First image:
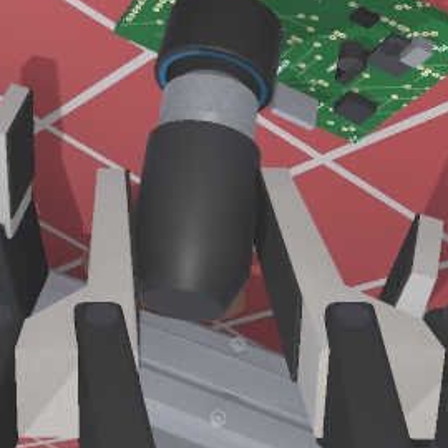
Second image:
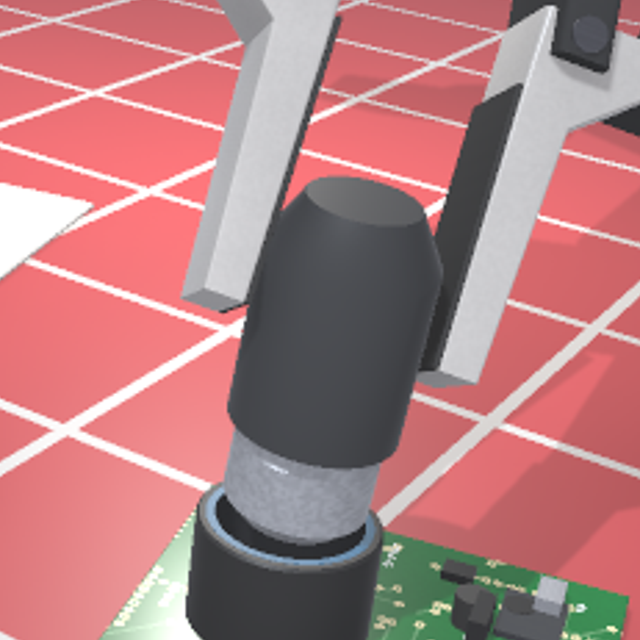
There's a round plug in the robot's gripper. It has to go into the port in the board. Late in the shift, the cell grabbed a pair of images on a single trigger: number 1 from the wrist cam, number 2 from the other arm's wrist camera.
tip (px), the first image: (211, 87)
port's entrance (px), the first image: (212, 84)
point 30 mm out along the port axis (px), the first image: (182, 218)
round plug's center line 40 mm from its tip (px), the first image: (186, 281)
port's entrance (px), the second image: (290, 518)
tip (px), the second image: (291, 514)
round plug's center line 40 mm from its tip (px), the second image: (357, 233)
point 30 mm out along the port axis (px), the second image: (319, 306)
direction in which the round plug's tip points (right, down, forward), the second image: [-0.15, 0.89, 0.42]
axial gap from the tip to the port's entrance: 0.7 mm
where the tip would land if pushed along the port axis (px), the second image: (290, 519)
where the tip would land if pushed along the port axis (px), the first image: (212, 84)

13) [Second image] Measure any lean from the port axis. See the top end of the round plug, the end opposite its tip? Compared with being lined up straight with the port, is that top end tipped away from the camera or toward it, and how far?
Toward the camera, 1.8 degrees.

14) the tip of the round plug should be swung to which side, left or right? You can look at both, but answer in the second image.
right
